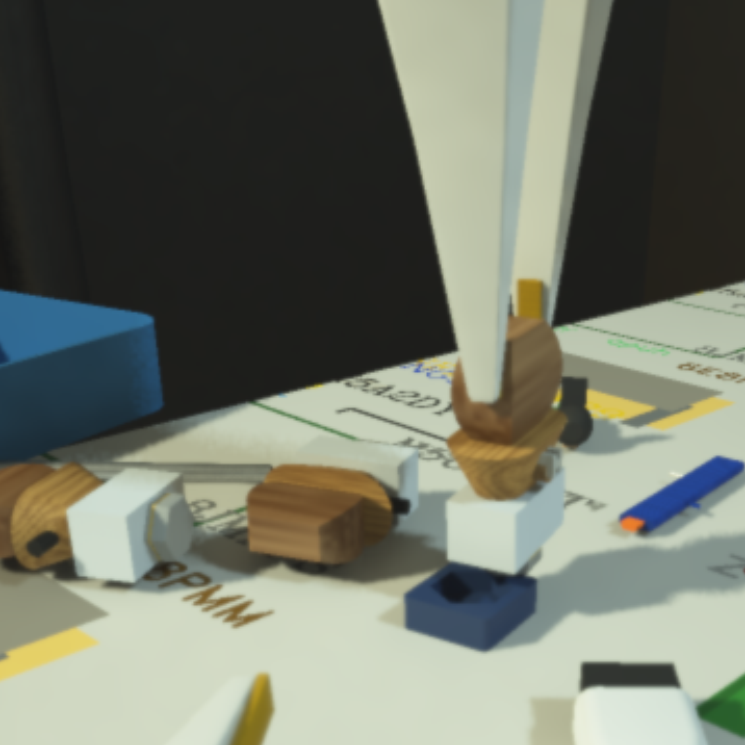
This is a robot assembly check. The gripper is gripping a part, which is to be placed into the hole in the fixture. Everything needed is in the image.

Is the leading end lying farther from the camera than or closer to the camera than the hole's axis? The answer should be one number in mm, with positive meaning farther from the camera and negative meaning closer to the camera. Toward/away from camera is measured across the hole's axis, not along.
+13.4

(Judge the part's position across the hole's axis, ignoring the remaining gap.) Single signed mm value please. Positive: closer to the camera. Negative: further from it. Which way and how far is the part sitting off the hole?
-13.4

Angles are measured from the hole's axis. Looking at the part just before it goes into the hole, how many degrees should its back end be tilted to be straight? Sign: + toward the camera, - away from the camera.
-3°

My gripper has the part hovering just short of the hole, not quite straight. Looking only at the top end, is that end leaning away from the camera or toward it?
Toward the camera.

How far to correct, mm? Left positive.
9.0 mm

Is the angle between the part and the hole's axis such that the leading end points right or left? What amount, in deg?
1 deg right

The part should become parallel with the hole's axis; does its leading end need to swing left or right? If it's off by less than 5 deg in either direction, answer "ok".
ok

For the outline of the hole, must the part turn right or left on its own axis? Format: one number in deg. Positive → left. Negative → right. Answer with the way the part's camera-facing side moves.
+5

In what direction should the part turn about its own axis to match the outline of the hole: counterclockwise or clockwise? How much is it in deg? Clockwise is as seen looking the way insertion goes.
5 deg clockwise

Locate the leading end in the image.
(507, 561)

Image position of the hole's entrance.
(472, 587)

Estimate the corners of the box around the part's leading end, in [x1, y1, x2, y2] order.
[476, 548, 538, 575]

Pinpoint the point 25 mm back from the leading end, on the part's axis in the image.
(507, 474)

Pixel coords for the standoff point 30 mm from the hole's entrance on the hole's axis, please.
(474, 476)

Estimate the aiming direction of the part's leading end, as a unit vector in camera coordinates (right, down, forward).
[-0.01, 0.86, 0.52]

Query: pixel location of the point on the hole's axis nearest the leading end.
(472, 582)

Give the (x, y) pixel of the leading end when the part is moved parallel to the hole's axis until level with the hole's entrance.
(507, 566)
